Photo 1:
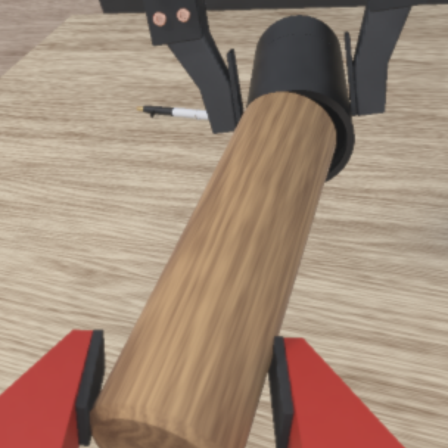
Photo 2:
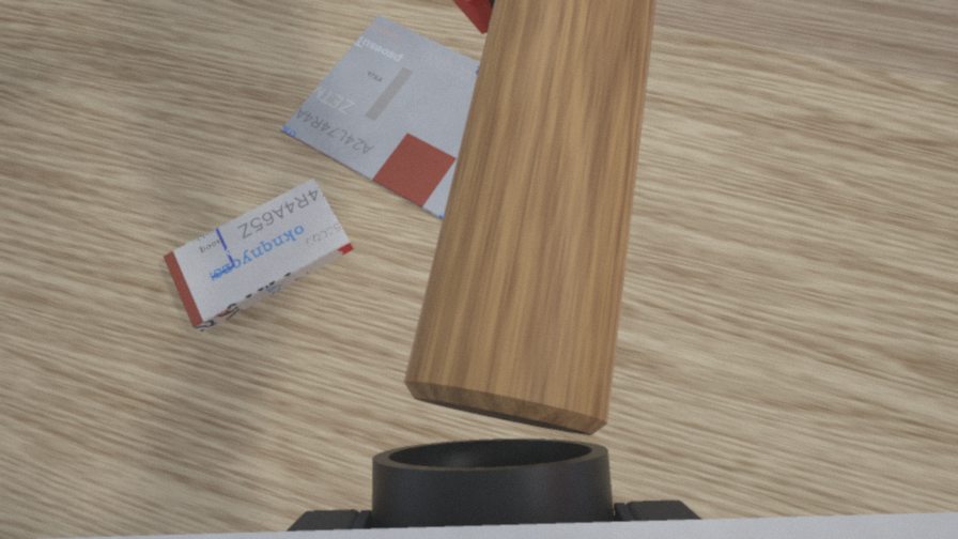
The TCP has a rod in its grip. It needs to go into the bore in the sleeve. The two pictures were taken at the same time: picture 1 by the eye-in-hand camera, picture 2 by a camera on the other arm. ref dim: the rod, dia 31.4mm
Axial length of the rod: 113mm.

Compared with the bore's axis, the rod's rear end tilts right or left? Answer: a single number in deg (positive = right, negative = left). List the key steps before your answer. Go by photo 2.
Tip at (501, 416)
50 mm back along its center line: (551, 136)
If it were straight, that would be at (488, 119)
The difference has a component of 63.6 px right
At about 5.6 px/mm, that's 63.6 / 5.6 = 11.4 mm
Its rear end leans asin(11.4 / 50) = 13° that way, so its tip points left
=> 13
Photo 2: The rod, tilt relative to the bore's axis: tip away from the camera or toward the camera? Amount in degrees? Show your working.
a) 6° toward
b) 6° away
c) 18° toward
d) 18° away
If it were straight, the rod would be seen about 86° from end-on
It's seen about 92° from end-on
Its rear end leans 92 - 86 = 6° away from the camera, so its tip points toward the camera
=> a
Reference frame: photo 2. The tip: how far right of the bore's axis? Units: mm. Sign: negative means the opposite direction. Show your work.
Tip at (501, 416), bore at (490, 451)
Gap along the axis ≈ 5.9 mm
Pushed straight in, it lands at (502, 457)
Its miss has a component of 12.6 px right
Scale that way ≈ 6.34 px/mm
Offset = 12.6 / 6.34 = 2.0 mm
=> 2.0
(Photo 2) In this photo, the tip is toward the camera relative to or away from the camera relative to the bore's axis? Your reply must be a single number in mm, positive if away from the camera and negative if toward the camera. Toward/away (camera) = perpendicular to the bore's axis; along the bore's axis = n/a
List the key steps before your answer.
Photo 2: tip at (501, 416), bore at (490, 451)
Photo 1: tip at (288, 131), bore at (297, 142)
Let g be the gap along the axis, d the offset away from photo 2's camera, and s the offset to the right in photo 2
s ≈ 2.0 mm
In photo 2 it looks 4.9 mm out along the axis: 0.99 g + 0.12 d = 4.9
In photo 1 it looks -3.5 mm out along the axis: 0.48 g + 0.87 d + 0.1 s = -3.5
Solving: g = 5.9 mm, d = -7.5 mm
=> -7.5
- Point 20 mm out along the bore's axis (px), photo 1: (297, 173)
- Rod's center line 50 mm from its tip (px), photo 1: (246, 237)
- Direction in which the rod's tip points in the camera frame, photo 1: [0.30, -0.65, 0.69]
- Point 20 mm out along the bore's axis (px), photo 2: (485, 329)
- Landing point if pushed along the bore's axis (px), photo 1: (289, 122)
